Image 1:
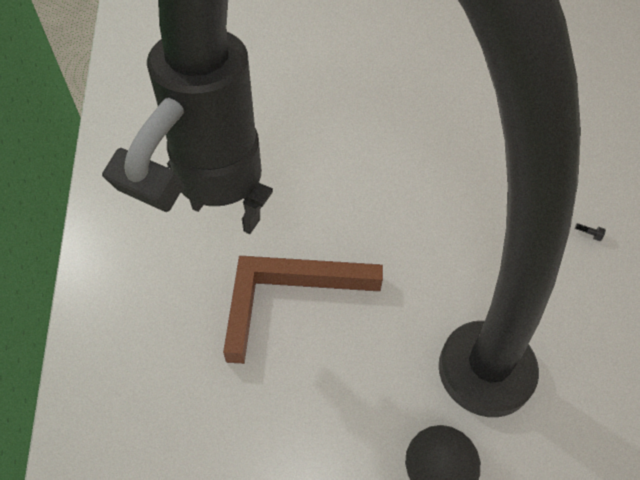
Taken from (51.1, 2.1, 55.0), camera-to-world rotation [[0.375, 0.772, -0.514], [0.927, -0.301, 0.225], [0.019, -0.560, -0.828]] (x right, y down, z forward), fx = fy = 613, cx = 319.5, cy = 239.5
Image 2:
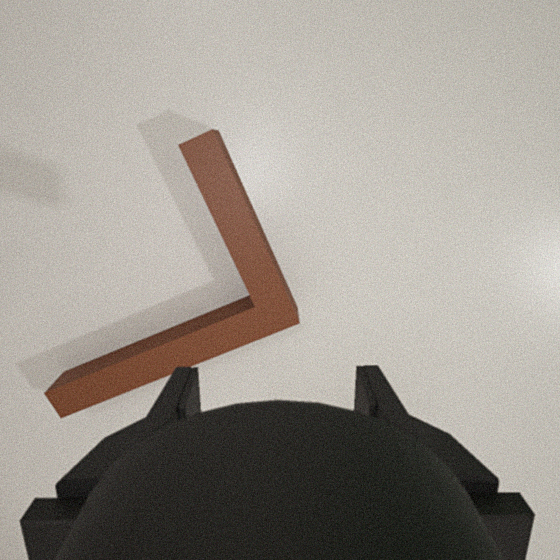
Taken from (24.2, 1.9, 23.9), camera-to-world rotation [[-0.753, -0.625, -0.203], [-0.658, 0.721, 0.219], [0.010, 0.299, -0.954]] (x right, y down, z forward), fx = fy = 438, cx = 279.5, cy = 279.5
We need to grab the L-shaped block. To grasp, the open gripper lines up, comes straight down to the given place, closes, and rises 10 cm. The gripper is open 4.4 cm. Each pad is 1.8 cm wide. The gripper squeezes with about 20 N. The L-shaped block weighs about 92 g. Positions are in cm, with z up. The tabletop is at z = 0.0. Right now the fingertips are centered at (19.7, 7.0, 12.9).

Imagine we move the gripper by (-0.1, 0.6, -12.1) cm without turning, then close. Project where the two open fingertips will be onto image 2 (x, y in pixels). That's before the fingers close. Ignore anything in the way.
(230, 283) and (310, 282)

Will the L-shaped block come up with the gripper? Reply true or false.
true

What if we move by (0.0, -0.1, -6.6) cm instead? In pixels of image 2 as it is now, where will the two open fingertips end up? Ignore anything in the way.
(227, 307) and (330, 306)

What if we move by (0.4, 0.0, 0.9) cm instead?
(183, 403) and (349, 401)

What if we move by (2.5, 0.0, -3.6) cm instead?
(160, 296) and (285, 295)

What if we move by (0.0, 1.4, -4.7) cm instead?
(198, 352) and (309, 351)

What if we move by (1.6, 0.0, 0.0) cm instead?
(155, 361) and (313, 360)

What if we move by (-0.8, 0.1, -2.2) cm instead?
(226, 375) and (356, 373)

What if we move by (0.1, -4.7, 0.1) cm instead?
(309, 272) and (477, 271)

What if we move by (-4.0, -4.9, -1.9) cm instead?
(402, 331) and (538, 330)
